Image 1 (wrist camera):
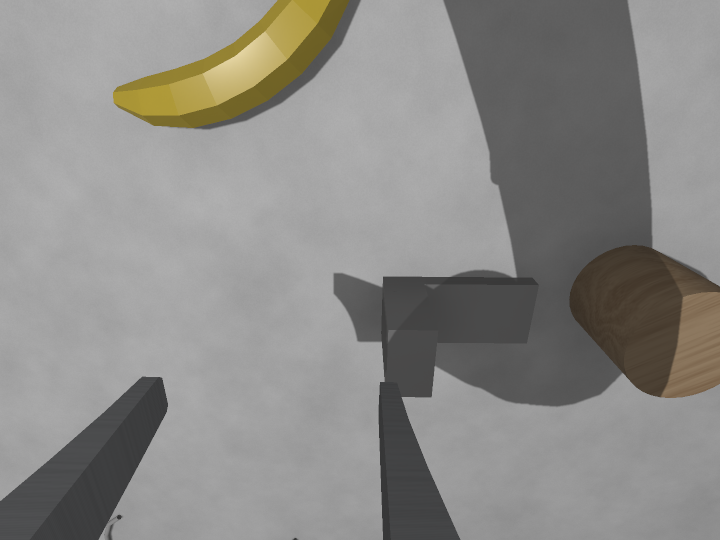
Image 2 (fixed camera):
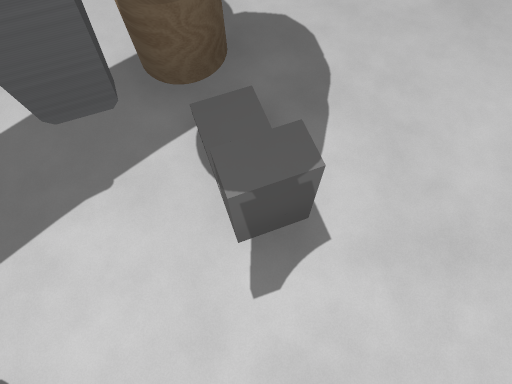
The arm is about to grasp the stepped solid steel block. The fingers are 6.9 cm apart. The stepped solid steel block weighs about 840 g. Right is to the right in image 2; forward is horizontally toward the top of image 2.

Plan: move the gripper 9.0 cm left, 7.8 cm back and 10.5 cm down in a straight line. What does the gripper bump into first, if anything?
Nothing
